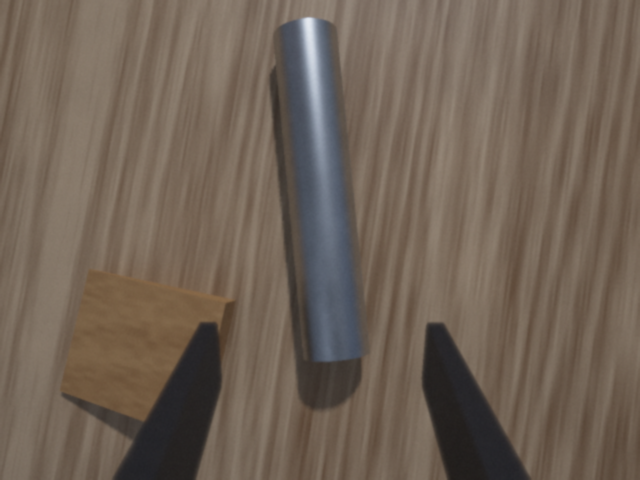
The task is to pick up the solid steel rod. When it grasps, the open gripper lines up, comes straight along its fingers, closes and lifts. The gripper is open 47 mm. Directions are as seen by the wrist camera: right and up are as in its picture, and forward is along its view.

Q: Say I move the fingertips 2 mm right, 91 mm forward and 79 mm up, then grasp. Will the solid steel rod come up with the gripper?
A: No

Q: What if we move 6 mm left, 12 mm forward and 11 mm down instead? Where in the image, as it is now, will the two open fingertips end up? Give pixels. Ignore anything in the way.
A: [204, 385] and [390, 386]
